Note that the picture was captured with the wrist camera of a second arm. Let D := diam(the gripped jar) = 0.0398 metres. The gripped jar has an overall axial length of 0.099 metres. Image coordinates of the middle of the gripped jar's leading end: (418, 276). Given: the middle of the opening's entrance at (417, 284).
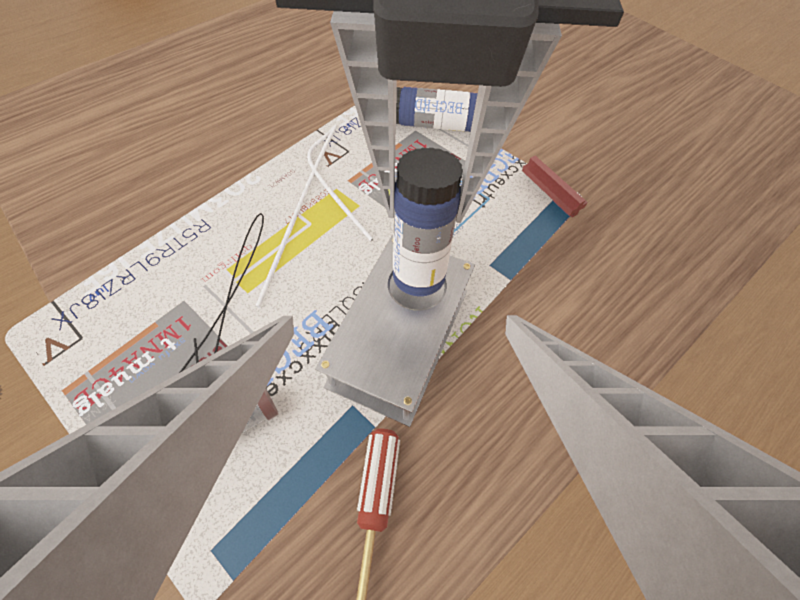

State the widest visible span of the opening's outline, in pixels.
55 px
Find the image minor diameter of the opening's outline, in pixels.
46 px
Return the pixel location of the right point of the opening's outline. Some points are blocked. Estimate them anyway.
(444, 287)
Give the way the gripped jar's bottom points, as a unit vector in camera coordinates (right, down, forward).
[-0.03, 0.59, 0.81]
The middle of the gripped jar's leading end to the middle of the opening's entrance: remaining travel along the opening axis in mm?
8 mm
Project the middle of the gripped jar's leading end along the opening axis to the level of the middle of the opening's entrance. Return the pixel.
(418, 282)
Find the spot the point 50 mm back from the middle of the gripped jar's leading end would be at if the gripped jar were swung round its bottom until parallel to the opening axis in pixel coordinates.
(423, 235)
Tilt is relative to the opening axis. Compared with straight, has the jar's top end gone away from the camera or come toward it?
Away
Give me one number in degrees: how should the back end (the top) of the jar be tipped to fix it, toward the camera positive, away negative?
+6°
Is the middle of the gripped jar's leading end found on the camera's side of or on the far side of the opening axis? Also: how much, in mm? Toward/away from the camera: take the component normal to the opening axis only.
far side, 2 mm
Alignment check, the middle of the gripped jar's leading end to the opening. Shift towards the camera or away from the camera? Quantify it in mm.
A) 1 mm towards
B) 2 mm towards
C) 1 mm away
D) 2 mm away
B
